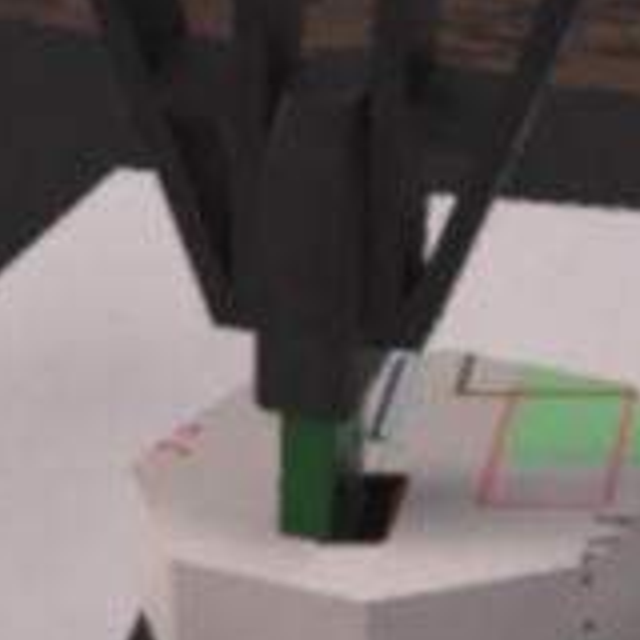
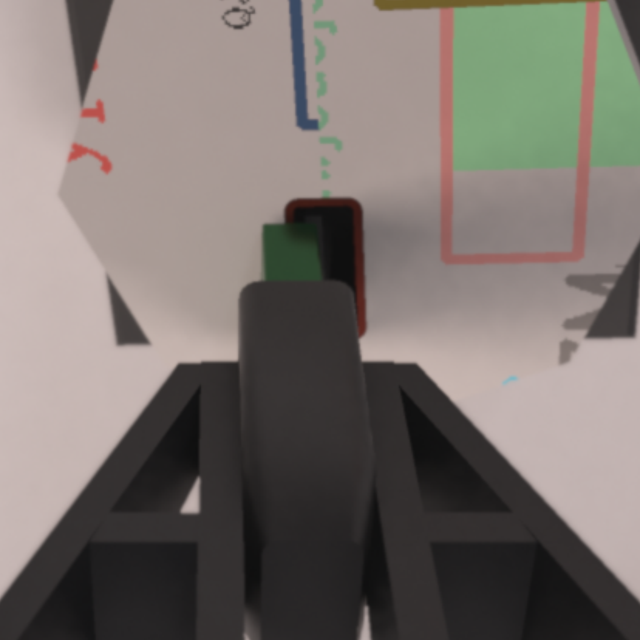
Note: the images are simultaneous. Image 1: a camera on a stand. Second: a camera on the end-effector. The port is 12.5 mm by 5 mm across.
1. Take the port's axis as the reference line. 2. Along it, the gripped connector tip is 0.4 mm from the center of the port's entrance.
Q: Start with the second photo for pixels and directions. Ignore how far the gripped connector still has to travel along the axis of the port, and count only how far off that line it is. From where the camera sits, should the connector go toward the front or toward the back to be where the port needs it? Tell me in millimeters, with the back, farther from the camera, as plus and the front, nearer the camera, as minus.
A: -1.4 mm
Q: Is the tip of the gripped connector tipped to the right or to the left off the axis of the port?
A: left
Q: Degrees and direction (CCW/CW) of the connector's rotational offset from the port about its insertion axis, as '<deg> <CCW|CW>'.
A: 5 CW
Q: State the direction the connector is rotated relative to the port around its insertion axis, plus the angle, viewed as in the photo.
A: clockwise, 5°
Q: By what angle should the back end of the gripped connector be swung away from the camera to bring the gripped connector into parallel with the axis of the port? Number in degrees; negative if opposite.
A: 1
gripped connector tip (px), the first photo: (321, 508)
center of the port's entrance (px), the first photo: (361, 508)
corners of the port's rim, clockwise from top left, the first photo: (344, 475), (402, 475), (379, 542), (320, 541)
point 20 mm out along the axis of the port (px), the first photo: (346, 289)
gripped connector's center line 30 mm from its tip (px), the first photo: (332, 177)
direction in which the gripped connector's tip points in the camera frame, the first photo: [-0.05, 0.91, 0.40]
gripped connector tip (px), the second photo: (287, 284)
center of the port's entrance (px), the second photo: (326, 271)
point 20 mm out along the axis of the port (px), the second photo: (314, 415)
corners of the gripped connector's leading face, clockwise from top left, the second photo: (261, 221), (317, 221), (311, 343), (259, 343)
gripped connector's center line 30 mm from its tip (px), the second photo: (303, 518)
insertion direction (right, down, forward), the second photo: [0.10, -0.59, 0.80]
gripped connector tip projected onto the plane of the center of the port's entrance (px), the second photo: (287, 282)
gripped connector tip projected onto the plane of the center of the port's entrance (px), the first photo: (321, 513)
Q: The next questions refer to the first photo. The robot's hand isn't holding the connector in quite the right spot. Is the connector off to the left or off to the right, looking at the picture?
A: It's off to the left.
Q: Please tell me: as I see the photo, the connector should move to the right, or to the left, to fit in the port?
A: To the right
